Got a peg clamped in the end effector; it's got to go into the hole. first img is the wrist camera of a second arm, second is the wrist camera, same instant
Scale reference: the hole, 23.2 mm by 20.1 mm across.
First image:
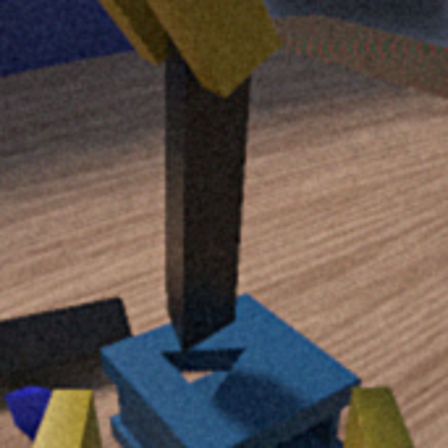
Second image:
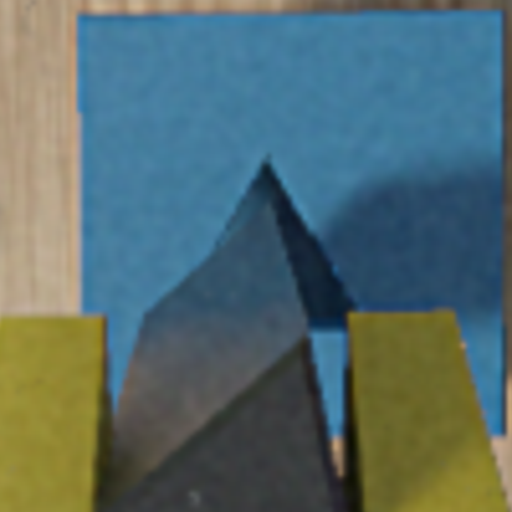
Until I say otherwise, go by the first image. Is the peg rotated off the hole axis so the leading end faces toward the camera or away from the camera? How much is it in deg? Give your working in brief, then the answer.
If it were straight, the peg would be seen about 54° from end-on
It's seen about 51° from end-on
Its rear end leans 54 - 51 = 3° toward the camera, so its leading end points away from the camera
Answer: 3 deg away

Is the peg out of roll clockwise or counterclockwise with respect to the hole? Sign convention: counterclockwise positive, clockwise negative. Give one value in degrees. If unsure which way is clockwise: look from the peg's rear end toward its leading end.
-19

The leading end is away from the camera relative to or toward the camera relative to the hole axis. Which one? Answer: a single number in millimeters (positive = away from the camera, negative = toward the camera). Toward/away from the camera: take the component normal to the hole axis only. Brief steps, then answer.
Leading end at [194, 330], hole at [204, 365]
Gap along the axis ≈ 10.2 mm
Pushed straight in, it lands at [195, 361]
Its miss has a component of 4.6 px away from the camera
Scale that way ≈ 2.4 px/mm
Offset = 4.6 / 2.4 = 1.9 mm
Answer: +1.9

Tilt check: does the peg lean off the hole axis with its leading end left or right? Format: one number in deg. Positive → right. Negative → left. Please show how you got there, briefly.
Leading end at [194, 330]
50 mm back along its center line: [198, 146]
If it were straight, that would be at [191, 142]
The difference has a component of 6.9 px right
At about 4.63 px/mm, that's 6.9 / 4.63 = 1.5 mm
Its rear end leans asin(1.5 / 50) = 2° that way, so its leading end points left
Answer: -2
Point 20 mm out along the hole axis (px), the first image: [204, 301]
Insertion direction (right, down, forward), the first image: [-0.02, 0.82, 0.57]
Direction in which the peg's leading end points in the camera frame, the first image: [-0.05, 0.80, 0.60]
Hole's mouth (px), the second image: [268, 272]
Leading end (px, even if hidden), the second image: [239, 293]
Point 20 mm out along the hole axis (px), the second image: [262, 295]
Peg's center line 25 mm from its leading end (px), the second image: [241, 327]
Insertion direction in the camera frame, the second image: [0.04, -0.03, 1.00]
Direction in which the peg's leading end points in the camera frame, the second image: [-0.02, -0.03, 1.00]
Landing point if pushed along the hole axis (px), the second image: [243, 281]
